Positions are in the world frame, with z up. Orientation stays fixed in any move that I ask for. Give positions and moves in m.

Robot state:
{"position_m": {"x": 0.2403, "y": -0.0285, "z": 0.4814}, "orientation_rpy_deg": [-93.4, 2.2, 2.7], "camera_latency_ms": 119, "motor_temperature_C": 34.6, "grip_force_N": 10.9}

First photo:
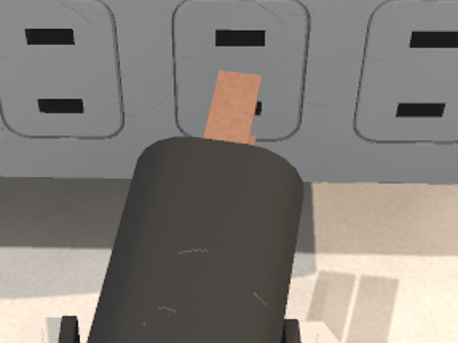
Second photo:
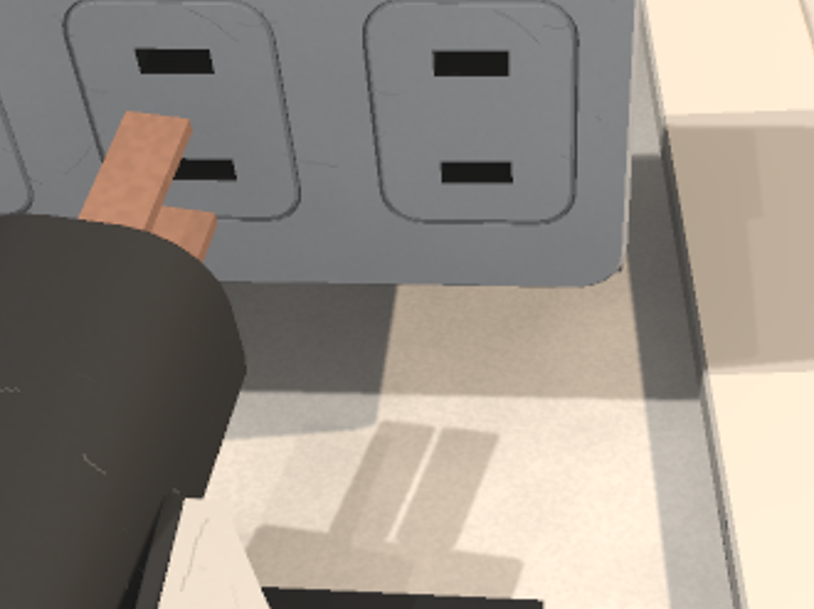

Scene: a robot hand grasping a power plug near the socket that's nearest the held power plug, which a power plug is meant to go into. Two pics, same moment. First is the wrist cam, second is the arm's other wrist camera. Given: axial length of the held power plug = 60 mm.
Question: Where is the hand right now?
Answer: {"x": 0.2403, "y": -0.0285, "z": 0.4814}
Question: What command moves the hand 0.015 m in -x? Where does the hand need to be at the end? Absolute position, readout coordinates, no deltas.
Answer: {"x": 0.2253, "y": -0.0285, "z": 0.4814}
